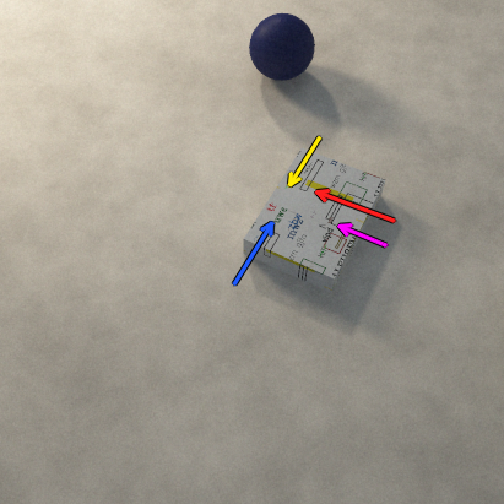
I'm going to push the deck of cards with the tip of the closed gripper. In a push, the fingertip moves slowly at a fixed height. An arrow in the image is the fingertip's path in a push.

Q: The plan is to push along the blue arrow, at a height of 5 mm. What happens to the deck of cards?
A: It slides, and turns clockwise by about 15° (seen from above).
